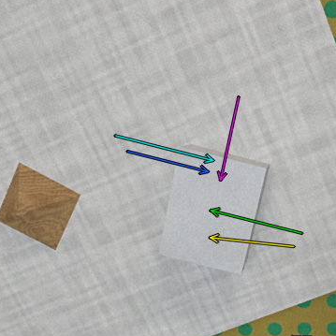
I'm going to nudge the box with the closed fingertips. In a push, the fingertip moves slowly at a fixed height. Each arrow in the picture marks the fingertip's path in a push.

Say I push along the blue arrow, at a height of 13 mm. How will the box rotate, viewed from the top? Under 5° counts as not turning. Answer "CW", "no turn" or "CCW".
CW
